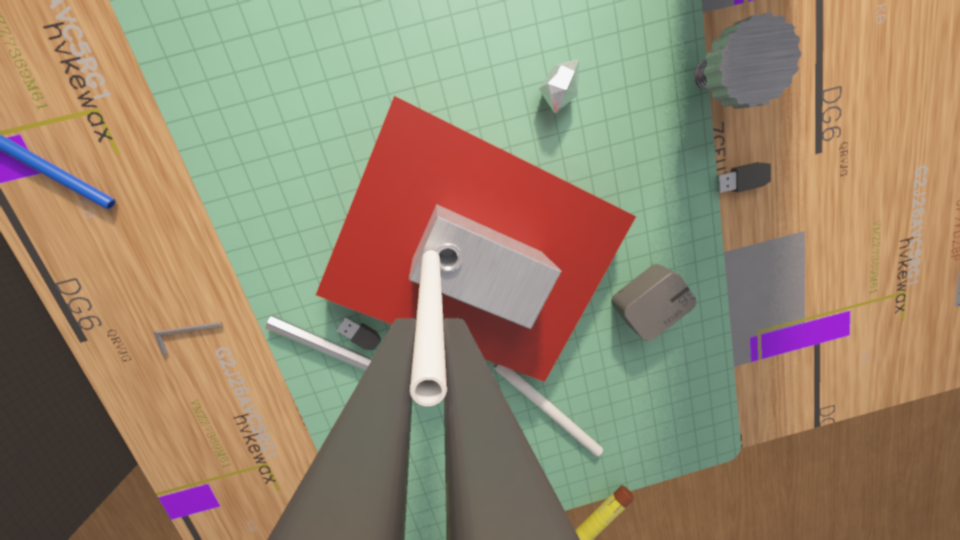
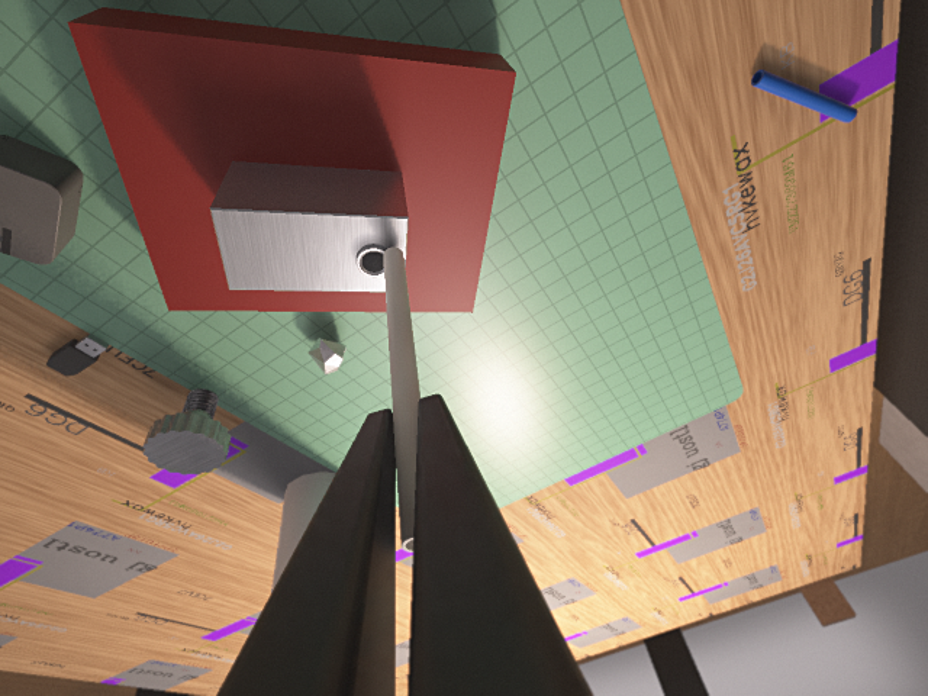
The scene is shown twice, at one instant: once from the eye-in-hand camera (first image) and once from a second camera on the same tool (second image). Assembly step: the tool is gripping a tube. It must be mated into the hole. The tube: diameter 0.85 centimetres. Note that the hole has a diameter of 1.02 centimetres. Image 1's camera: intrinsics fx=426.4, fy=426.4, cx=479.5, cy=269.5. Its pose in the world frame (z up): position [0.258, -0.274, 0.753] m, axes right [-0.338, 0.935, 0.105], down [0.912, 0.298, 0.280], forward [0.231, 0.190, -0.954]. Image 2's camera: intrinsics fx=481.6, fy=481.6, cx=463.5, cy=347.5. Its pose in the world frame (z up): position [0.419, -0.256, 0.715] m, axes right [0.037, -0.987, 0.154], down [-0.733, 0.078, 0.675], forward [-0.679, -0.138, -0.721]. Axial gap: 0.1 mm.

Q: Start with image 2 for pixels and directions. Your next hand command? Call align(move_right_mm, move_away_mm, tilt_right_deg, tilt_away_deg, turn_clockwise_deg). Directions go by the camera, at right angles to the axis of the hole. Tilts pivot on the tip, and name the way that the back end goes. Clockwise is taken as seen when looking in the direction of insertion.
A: align(-8.1, 3.2, 0, 0, 0)

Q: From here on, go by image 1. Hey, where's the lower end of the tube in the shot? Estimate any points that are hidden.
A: [430, 258]

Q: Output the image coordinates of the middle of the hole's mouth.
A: [448, 258]

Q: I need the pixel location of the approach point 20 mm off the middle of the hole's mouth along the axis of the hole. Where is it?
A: [449, 269]

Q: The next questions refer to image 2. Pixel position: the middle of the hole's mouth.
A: [374, 263]

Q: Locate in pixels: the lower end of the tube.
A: [393, 256]

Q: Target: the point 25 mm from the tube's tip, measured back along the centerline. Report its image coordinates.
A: [396, 292]

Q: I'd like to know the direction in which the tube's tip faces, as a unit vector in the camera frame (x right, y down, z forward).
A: [-0.15, -0.68, 0.72]

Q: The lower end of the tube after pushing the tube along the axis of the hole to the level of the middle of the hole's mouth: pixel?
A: [393, 256]

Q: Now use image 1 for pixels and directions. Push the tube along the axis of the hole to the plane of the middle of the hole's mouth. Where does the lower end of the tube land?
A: [430, 258]

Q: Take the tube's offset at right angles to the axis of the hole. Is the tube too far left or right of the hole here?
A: left

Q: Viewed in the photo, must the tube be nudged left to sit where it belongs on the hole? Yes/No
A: No
